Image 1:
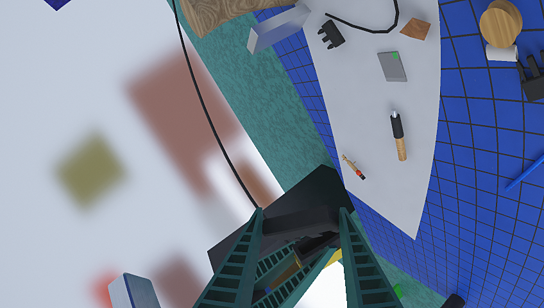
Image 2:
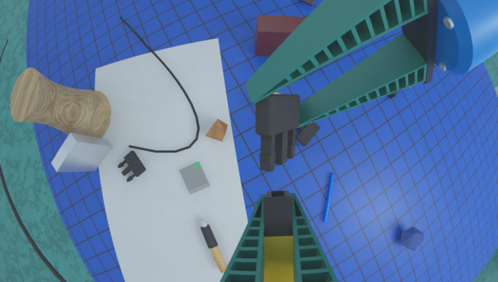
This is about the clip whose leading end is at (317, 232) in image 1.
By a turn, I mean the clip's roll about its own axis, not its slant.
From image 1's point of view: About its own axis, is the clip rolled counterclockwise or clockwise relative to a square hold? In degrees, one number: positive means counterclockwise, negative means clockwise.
8

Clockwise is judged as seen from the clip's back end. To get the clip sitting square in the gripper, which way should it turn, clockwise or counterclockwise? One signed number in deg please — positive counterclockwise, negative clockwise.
-8
